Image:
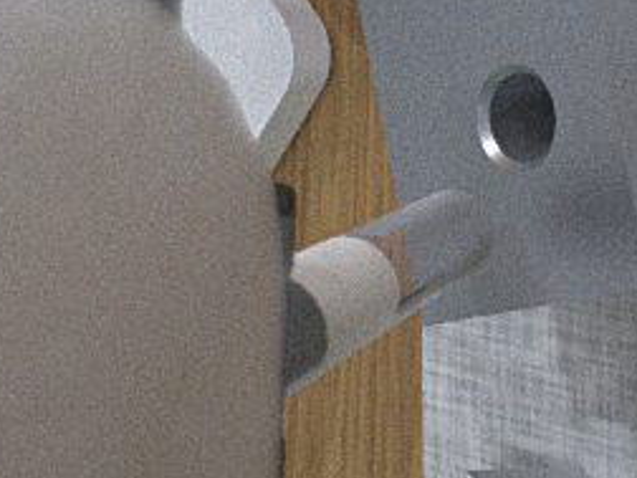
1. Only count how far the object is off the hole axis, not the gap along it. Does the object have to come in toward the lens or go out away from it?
in
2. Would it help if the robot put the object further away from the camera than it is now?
No
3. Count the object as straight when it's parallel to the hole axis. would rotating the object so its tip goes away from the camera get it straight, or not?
no
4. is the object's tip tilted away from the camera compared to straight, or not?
yes
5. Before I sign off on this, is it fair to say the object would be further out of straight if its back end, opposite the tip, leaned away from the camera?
No
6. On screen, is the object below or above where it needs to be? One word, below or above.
below
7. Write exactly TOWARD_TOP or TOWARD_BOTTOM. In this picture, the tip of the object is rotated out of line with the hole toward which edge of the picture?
TOWARD_TOP
